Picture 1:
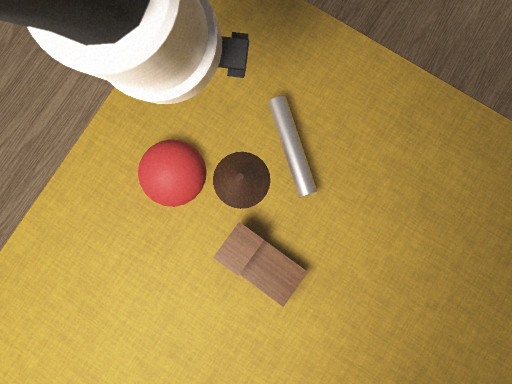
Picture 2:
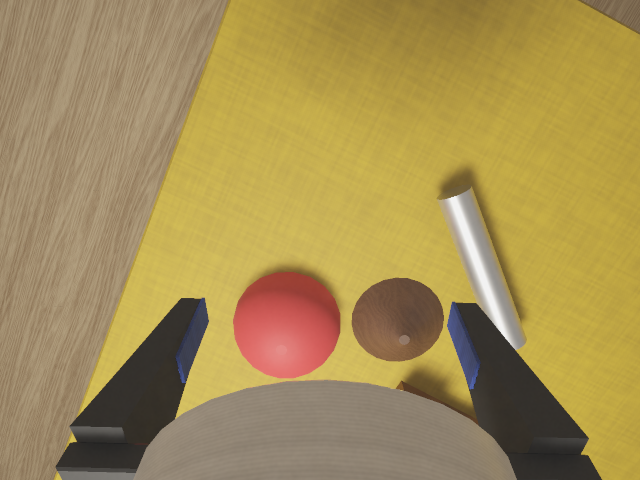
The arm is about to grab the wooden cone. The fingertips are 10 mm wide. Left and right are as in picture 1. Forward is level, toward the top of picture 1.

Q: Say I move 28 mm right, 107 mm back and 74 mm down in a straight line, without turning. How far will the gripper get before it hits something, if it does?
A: All the way
